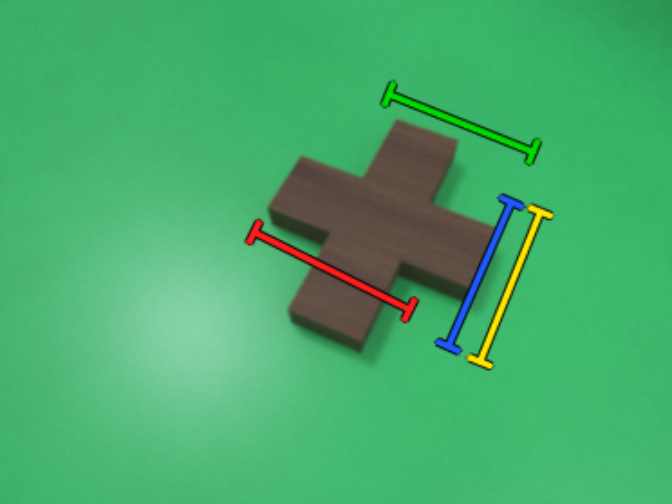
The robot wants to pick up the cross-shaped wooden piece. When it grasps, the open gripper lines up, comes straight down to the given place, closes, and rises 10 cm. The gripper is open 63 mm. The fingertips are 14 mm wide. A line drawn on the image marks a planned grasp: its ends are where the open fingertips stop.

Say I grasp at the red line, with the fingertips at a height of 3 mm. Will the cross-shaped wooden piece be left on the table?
No.
